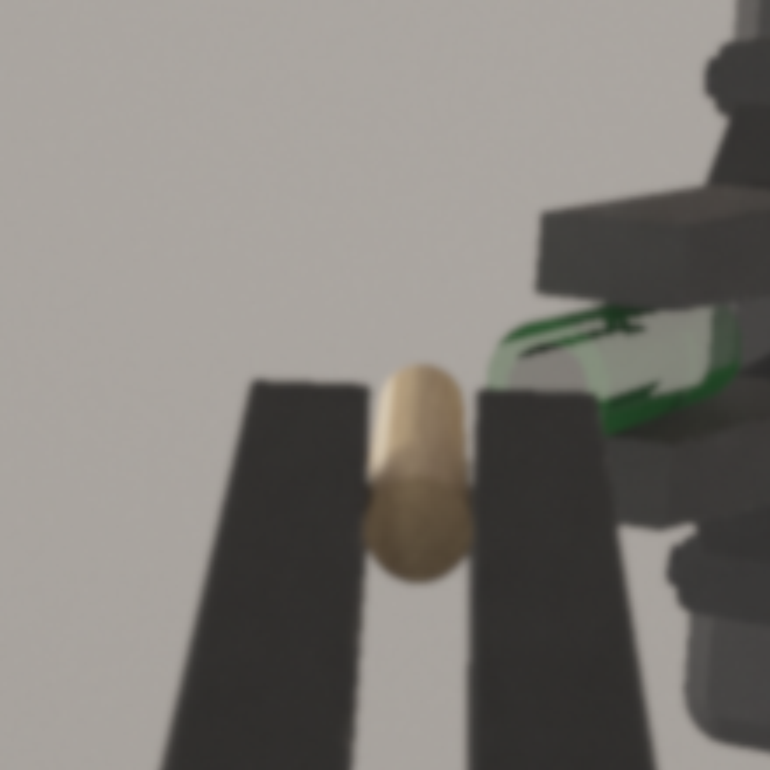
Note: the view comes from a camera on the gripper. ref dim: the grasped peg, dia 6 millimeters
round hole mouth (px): [547, 385]
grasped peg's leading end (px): [422, 405]
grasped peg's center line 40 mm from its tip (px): [418, 519]
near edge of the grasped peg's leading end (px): [462, 391]
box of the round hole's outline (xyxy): [508, 343, 586, 428]
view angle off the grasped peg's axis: 9°
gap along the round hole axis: 24.6 mm
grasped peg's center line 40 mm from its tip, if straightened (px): [142, 486]
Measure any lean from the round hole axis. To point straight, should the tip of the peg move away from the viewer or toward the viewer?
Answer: toward
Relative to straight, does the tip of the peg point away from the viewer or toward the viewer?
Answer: away
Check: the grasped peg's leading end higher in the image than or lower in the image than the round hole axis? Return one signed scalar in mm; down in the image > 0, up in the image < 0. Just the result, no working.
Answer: -1.2
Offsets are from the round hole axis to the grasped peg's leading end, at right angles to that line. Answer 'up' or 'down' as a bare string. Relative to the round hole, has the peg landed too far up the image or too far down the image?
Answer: up
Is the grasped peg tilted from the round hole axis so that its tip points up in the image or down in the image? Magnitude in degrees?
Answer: up, 9°
